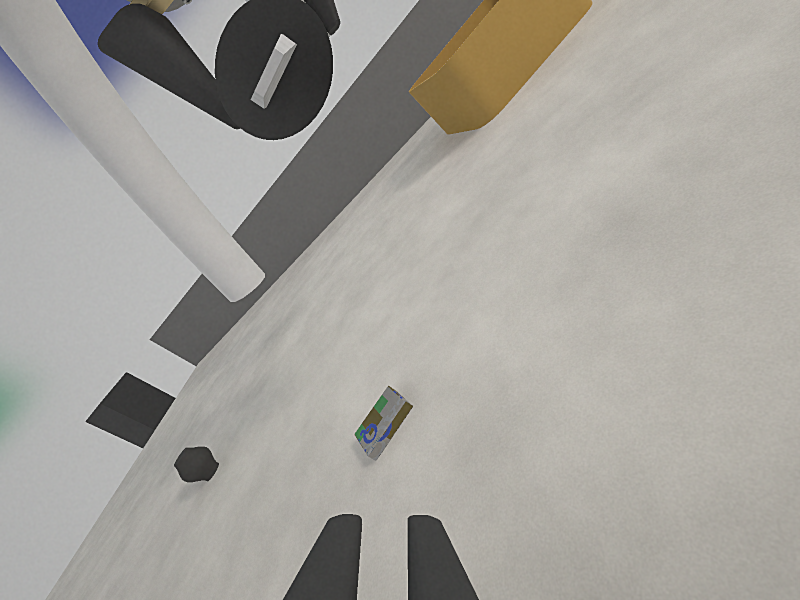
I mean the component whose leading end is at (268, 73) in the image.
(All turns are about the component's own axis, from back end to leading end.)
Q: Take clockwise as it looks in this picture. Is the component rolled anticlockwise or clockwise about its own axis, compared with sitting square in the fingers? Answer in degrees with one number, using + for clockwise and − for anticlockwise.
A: -16

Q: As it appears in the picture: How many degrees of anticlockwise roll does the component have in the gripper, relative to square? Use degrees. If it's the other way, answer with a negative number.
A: +16
